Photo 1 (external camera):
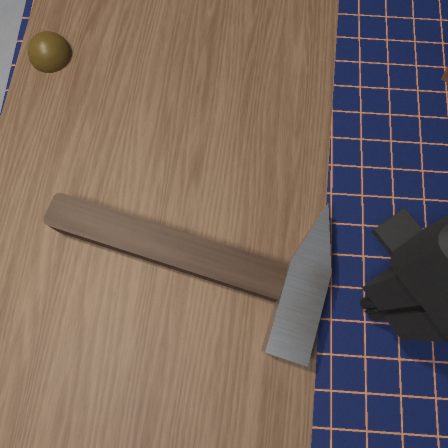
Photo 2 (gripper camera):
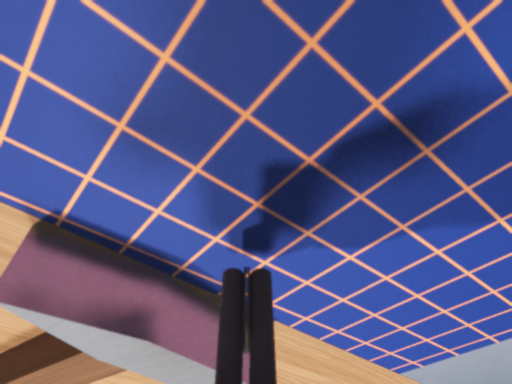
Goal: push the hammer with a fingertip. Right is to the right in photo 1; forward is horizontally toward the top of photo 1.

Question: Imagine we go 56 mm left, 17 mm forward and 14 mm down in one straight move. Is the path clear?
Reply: No.
